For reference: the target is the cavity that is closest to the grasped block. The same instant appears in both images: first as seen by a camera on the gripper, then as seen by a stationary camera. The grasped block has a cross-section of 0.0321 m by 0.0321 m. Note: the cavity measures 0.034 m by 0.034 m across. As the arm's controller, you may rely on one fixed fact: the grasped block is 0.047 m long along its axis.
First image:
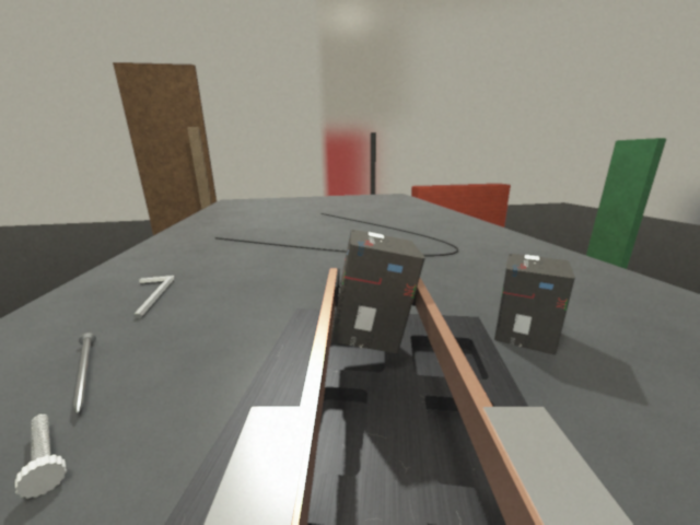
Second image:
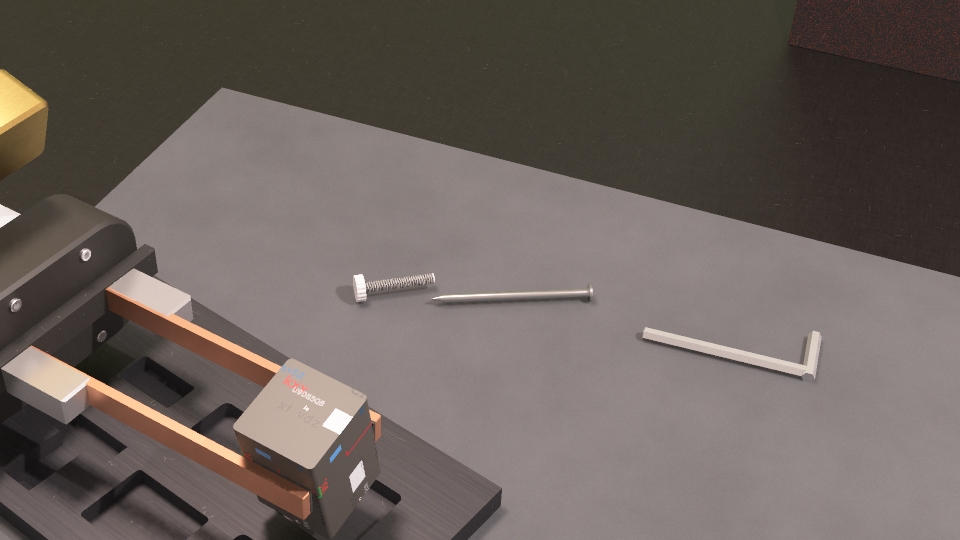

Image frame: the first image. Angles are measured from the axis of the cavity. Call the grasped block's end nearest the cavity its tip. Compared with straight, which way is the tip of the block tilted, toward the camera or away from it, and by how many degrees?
Toward the camera, 2°
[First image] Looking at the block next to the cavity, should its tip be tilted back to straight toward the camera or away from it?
Its tip should be tilted back away from the camera.
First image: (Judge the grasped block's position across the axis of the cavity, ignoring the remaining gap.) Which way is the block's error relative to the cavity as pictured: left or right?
Right
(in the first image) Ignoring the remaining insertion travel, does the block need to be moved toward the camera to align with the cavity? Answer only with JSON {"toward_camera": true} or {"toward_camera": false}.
{"toward_camera": false}
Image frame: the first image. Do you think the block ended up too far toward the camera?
Yes
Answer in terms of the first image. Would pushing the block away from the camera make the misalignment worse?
No
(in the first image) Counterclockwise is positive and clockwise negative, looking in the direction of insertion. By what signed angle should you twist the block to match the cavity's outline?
-6°
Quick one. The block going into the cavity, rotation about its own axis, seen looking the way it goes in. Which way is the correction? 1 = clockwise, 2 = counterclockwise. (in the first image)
1
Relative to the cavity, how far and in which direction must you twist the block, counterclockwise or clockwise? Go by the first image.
Twist it 6° clockwise.
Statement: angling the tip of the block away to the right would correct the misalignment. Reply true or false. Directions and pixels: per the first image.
true
